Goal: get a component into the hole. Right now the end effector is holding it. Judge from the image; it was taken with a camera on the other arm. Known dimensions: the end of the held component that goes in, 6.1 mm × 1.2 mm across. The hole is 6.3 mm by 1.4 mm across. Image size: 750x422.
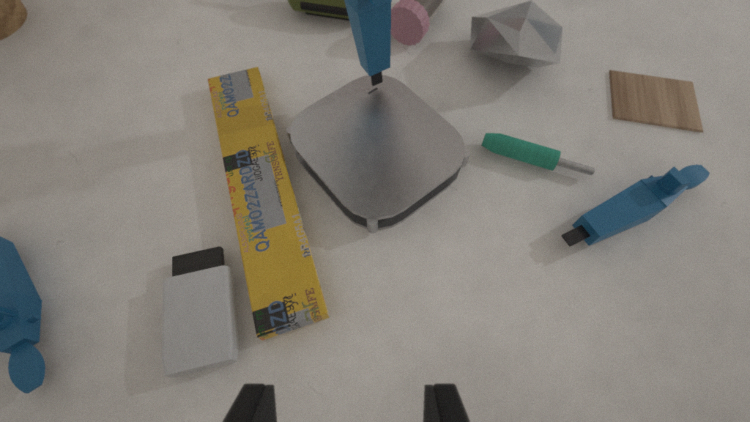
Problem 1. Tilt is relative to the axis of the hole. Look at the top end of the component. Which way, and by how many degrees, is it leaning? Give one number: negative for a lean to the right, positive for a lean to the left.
+5°
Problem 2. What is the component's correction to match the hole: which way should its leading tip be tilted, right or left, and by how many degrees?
Left, 5 degrees
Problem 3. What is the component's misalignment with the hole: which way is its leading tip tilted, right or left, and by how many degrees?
Right, 5 degrees
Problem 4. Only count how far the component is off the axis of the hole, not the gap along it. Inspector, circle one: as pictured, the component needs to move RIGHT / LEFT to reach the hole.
Left
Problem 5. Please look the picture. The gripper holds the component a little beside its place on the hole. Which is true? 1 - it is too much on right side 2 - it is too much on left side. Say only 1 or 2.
1
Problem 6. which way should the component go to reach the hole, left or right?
left
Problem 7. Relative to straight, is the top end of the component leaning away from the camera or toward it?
It leans 3 degrees away from the camera.
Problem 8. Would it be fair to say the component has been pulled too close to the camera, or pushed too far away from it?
pushed
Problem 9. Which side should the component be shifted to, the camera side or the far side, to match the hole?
The camera side, 2.0 mm.
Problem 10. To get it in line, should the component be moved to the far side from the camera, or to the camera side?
To the camera side, 2.0 mm.
